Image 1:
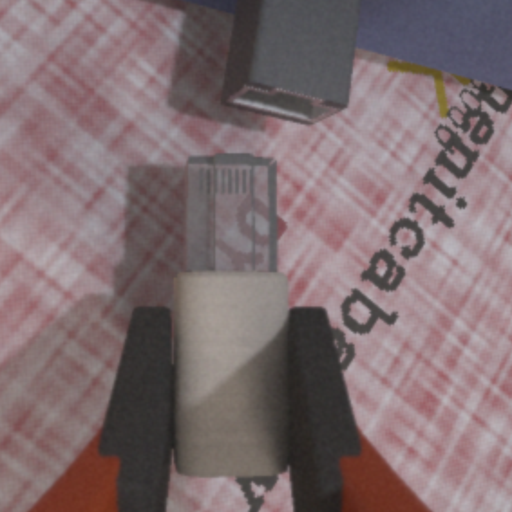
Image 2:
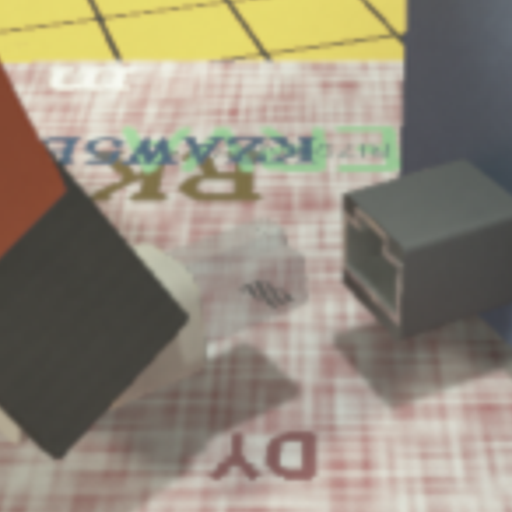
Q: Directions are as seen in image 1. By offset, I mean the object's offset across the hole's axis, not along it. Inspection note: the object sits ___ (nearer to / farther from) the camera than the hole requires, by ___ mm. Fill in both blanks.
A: Nearer to, 1.6 mm
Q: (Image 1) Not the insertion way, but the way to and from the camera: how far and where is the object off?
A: 1.6 mm too close to the camera
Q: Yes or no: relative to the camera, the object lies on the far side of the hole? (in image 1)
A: No
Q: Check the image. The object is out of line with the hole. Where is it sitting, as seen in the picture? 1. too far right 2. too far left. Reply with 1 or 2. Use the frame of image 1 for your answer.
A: 2
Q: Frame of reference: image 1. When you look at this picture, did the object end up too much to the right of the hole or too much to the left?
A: left
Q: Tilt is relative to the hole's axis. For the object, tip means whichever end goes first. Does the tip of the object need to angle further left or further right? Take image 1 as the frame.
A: Further right
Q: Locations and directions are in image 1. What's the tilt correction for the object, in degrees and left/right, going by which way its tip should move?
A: 8.9° right
